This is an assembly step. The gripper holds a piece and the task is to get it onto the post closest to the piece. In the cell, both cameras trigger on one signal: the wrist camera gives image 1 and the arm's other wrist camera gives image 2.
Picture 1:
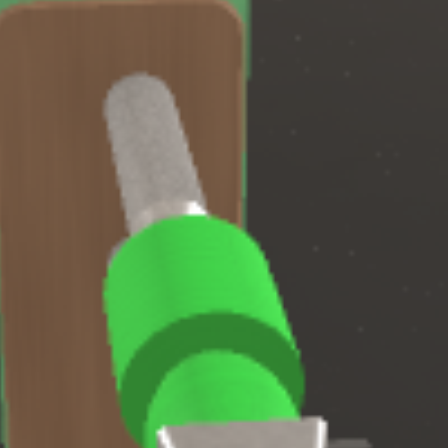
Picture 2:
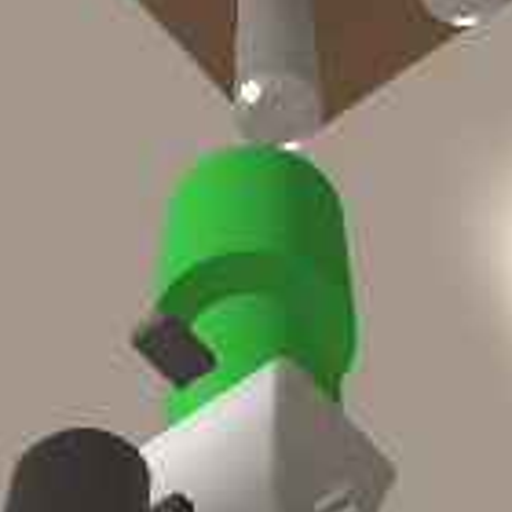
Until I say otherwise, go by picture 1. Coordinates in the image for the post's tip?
(173, 241)

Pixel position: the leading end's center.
(187, 289)

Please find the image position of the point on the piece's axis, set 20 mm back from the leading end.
(208, 376)

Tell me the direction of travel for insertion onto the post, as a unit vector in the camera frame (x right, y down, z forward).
[0.01, -0.46, 0.89]

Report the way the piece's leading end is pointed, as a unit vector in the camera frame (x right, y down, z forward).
[0.01, -0.46, 0.89]

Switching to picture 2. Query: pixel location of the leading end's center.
(253, 224)

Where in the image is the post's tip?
(278, 117)

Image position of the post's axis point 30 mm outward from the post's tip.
(282, 232)

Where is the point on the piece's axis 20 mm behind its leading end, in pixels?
(253, 320)

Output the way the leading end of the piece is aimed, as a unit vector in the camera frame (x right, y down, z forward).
[0.00, -0.68, 0.73]

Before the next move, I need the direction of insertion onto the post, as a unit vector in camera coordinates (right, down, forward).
[0.00, -0.68, 0.73]

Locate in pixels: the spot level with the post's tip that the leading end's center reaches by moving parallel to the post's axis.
(253, 142)

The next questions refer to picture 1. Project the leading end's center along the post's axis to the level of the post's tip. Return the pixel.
(167, 210)

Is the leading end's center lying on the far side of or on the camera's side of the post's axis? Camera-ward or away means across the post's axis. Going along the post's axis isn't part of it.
camera's side

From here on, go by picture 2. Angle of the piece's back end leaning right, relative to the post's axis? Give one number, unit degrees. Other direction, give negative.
0

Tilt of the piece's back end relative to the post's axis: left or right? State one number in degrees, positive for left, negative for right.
0

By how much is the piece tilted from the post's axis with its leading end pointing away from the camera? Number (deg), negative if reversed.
0
